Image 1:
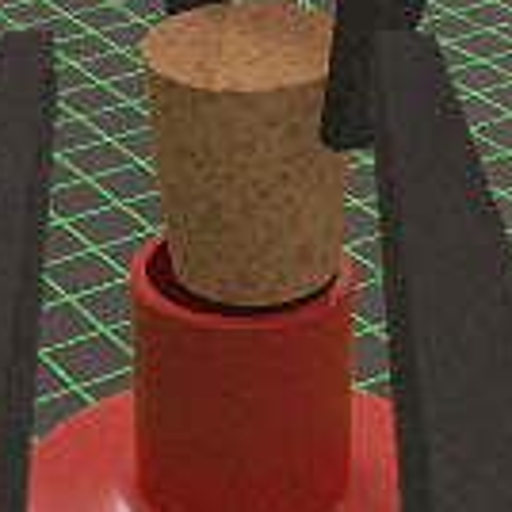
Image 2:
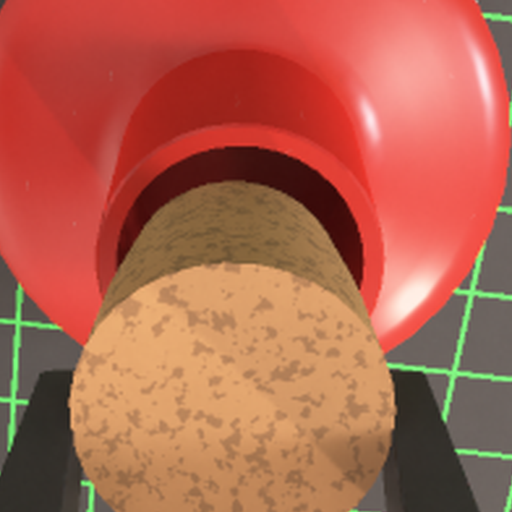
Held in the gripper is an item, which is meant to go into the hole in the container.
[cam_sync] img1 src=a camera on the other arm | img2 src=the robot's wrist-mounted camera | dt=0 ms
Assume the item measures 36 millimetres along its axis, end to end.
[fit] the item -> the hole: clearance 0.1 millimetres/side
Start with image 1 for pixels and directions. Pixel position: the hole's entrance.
(241, 266)
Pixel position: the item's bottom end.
(255, 260)
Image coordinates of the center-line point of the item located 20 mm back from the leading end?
(251, 144)
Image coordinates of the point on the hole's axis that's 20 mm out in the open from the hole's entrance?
(241, 149)
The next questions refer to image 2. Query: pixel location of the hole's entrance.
(240, 266)
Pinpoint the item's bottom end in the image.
(233, 285)
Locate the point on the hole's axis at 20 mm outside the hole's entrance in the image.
(240, 335)
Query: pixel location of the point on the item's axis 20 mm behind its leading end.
(232, 350)
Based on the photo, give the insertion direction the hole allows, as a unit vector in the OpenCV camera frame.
[0.00, -0.45, 0.89]
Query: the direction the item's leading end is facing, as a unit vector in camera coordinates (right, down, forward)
[0.00, -0.42, 0.91]
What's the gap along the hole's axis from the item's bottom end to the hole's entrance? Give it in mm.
0.6 mm
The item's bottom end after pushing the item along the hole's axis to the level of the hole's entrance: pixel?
(233, 283)
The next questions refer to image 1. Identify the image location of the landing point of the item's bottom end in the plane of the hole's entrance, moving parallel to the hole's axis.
(255, 264)
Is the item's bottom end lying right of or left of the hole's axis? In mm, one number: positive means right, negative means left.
2.1
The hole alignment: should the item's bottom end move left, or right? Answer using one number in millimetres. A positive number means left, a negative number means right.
2.1
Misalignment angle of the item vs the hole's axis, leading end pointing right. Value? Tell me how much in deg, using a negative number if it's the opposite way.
2
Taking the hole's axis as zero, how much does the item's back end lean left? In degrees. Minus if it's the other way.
2
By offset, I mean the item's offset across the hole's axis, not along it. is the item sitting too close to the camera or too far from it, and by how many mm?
too far from the camera, 0.8 mm
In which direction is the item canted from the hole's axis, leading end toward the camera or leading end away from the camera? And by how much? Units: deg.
Away, 1°
